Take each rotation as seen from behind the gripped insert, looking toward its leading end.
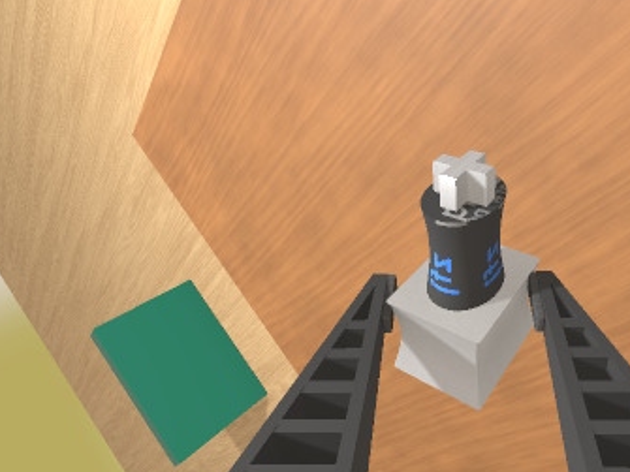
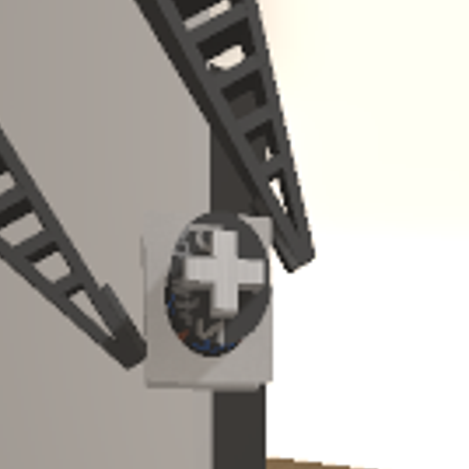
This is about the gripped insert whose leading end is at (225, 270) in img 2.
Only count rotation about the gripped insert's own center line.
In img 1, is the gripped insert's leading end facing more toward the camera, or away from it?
toward
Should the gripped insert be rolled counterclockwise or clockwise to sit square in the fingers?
clockwise
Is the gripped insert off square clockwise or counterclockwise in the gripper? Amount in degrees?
counterclockwise, 31 degrees
